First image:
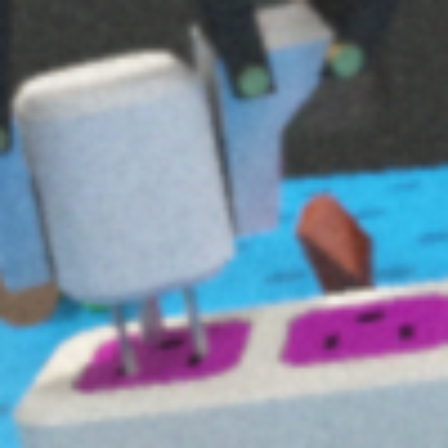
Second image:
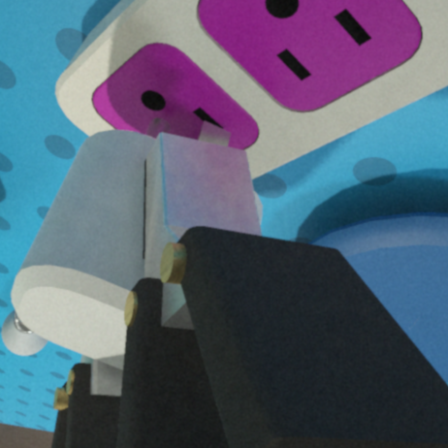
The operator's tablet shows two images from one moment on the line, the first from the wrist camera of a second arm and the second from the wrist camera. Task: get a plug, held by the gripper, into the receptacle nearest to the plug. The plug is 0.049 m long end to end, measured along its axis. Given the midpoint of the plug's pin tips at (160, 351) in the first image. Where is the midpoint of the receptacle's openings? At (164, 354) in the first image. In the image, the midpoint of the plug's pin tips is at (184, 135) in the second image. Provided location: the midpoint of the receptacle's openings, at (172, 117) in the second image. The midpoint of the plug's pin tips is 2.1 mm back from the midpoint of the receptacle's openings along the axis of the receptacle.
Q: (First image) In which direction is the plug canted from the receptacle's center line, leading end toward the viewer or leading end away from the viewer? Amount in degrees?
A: away, 2°
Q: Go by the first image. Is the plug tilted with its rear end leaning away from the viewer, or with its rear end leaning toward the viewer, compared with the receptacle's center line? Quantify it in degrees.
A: toward, 2°
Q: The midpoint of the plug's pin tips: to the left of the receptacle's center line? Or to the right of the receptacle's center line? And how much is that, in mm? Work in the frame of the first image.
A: left, 1 mm
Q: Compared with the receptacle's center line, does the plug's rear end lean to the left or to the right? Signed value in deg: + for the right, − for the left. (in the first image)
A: 0
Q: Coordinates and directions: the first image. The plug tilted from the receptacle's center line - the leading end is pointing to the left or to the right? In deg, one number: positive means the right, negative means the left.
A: 0
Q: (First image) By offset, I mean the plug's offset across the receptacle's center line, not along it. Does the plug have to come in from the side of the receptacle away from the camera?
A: No
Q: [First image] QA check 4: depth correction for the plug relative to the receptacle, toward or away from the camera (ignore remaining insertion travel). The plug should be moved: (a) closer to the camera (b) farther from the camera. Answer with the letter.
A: b
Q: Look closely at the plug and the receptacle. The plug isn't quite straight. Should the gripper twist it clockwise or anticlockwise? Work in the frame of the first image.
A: clockwise
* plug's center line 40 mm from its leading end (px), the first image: (113, 130)
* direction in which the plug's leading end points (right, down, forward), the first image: [0.20, 0.93, 0.31]
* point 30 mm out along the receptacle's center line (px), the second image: (127, 222)
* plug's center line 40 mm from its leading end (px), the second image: (131, 292)
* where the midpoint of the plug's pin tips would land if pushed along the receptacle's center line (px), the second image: (187, 129)
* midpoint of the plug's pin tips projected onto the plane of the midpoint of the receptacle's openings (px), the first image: (162, 362)
